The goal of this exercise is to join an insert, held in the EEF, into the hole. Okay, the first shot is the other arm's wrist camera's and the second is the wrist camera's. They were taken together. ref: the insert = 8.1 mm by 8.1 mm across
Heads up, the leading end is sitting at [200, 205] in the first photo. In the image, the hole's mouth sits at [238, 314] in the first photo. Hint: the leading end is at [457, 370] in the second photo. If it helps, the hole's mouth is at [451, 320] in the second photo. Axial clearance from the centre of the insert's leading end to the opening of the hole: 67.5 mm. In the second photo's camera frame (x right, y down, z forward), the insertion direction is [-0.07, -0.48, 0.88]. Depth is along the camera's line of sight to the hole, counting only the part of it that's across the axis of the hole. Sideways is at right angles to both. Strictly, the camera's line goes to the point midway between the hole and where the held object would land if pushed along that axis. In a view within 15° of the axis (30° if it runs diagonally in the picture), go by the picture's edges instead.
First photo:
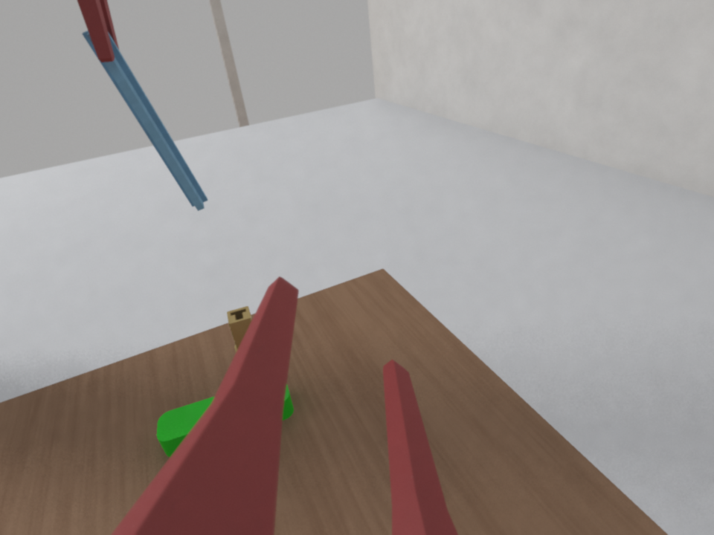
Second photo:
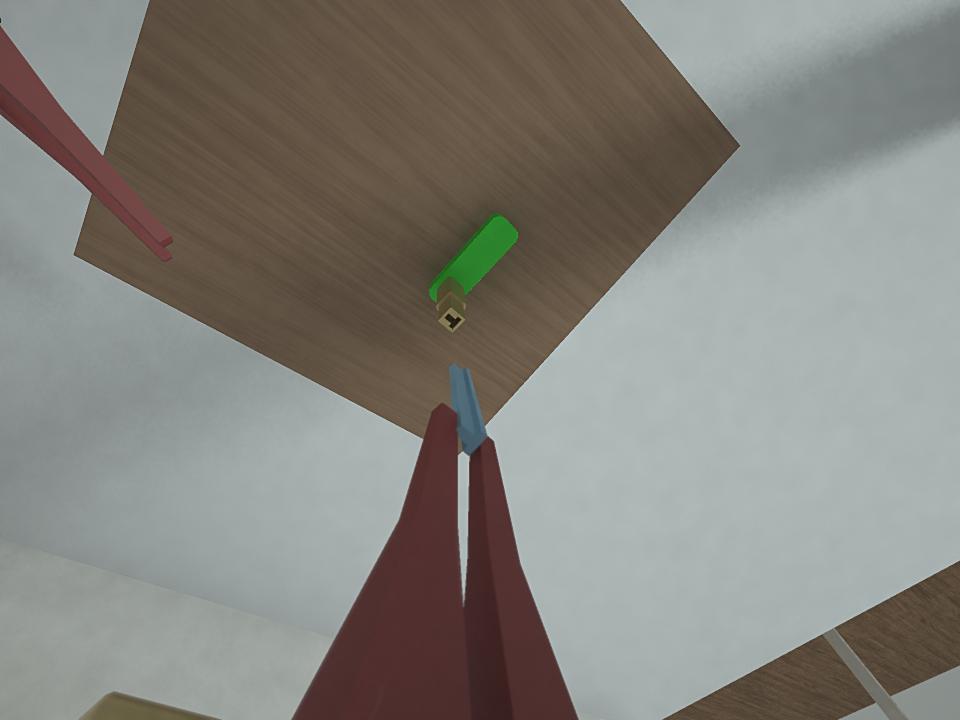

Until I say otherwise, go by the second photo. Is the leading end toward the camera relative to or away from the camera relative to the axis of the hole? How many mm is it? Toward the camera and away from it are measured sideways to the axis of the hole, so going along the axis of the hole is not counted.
Toward, 0.5 mm
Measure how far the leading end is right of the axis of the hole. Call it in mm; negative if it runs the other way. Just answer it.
2.0
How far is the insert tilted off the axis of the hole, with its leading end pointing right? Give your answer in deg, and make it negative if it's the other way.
-1
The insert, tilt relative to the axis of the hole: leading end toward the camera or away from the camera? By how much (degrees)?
Away, 15°
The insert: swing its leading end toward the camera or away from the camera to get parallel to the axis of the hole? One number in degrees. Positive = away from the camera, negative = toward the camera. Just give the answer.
-15
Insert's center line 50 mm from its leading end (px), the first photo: [141, 110]
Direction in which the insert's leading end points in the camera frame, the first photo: [0.24, 0.68, 0.69]
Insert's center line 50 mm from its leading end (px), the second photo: [462, 403]
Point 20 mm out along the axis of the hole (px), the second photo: [452, 332]
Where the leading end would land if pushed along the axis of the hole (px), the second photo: [454, 319]
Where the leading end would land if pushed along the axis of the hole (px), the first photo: [235, 314]
